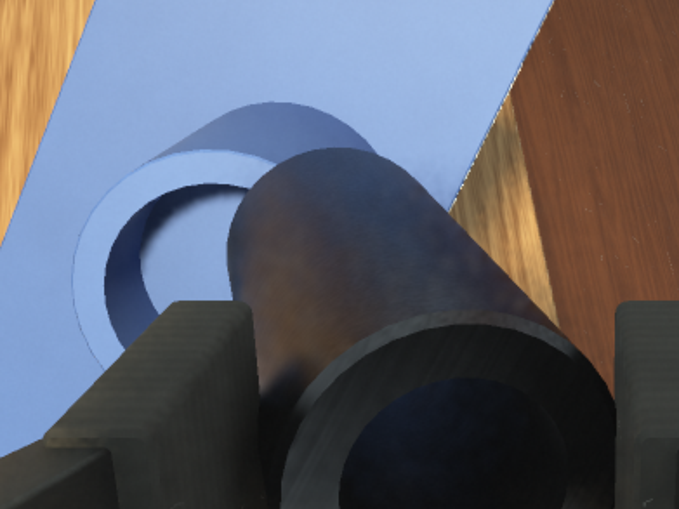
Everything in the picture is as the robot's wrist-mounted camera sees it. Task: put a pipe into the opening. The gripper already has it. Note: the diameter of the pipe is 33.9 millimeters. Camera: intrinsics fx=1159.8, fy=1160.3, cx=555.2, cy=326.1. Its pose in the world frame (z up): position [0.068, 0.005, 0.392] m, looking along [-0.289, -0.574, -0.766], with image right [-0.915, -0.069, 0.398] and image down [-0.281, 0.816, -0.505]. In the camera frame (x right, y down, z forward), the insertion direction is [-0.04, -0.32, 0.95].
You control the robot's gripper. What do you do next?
Swing the pipe's rear end 15° left, pivoting on its tip. Shift the pipe 22.1 mm left and 10.9 mm down in the image. Then push it straight in.

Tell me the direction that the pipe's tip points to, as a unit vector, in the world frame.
[0.10, -0.75, -0.65]

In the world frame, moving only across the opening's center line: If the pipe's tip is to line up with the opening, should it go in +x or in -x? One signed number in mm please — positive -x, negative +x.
-16.5

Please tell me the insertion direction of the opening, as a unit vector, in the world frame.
[-0.15, -0.80, -0.58]

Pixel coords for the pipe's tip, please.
(338, 255)

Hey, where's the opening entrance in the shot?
(222, 297)

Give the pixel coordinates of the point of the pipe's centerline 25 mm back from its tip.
(362, 302)

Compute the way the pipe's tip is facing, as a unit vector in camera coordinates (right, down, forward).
[-0.30, -0.31, 0.90]

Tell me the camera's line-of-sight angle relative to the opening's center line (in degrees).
22°

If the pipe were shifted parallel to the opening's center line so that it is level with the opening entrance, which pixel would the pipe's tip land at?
(349, 233)

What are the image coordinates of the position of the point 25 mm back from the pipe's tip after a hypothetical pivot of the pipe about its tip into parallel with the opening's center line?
(313, 302)
